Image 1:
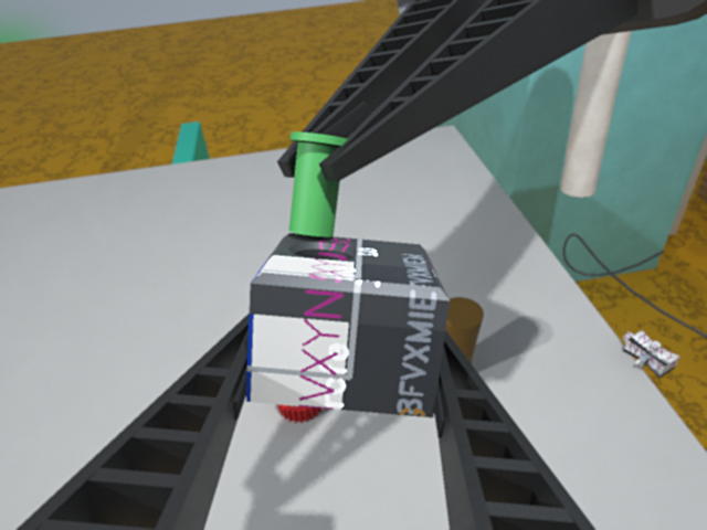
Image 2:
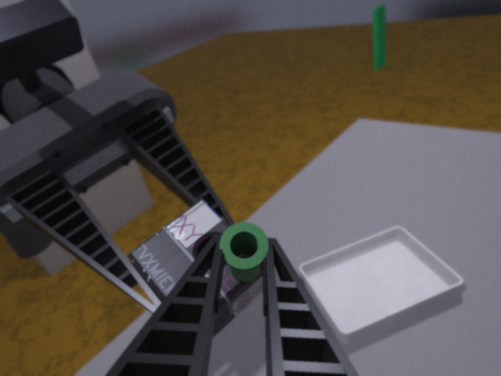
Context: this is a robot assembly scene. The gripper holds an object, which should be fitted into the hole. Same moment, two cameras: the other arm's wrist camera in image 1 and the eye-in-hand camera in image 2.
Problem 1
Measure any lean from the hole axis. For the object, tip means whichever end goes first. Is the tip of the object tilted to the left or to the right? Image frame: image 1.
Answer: The tip is tilted to the left.

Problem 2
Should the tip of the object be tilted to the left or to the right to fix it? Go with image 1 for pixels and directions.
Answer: The tip should be tilted to the right.

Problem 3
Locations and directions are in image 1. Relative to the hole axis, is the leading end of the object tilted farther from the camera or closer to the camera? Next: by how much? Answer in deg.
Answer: Closer, 6 degrees

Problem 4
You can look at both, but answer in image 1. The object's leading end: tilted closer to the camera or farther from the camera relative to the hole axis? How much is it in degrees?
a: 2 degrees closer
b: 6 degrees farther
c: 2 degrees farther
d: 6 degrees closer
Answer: d

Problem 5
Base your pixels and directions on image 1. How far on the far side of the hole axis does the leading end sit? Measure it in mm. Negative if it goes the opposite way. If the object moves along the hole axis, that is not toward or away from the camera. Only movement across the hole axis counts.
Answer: 15.2

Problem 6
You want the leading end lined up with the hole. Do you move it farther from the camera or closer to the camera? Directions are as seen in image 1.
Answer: Closer

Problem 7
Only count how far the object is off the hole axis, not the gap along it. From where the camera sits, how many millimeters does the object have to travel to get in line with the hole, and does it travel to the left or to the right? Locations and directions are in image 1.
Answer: 3.8 mm, to the right

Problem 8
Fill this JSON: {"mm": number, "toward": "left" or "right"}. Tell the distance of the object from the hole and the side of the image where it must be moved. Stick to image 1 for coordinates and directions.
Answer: {"mm": 3.8, "toward": "right"}

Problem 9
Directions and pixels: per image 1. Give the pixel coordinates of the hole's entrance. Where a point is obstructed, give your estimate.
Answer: (324, 250)

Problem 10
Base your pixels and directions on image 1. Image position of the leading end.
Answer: (311, 233)

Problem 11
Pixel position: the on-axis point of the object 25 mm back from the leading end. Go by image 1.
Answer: (321, 143)

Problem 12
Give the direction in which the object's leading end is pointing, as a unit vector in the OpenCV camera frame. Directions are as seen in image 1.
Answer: [-0.13, 0.98, 0.16]

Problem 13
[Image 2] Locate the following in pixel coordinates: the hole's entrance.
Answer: (213, 250)

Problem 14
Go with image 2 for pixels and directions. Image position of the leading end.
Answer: (244, 266)

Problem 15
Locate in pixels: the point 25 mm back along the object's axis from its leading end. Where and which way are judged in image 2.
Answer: (244, 246)

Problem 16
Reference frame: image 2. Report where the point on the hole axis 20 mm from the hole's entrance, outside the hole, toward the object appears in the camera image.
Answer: (206, 228)

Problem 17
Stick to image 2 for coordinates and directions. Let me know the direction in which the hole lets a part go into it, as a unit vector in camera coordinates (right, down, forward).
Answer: [0.04, 0.56, 0.83]

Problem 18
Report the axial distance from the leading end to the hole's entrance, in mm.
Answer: 1.1 mm

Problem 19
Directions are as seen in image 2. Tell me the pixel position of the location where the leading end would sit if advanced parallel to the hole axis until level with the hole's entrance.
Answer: (244, 267)

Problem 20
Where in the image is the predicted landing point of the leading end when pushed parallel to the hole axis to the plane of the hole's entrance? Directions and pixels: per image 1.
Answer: (310, 236)
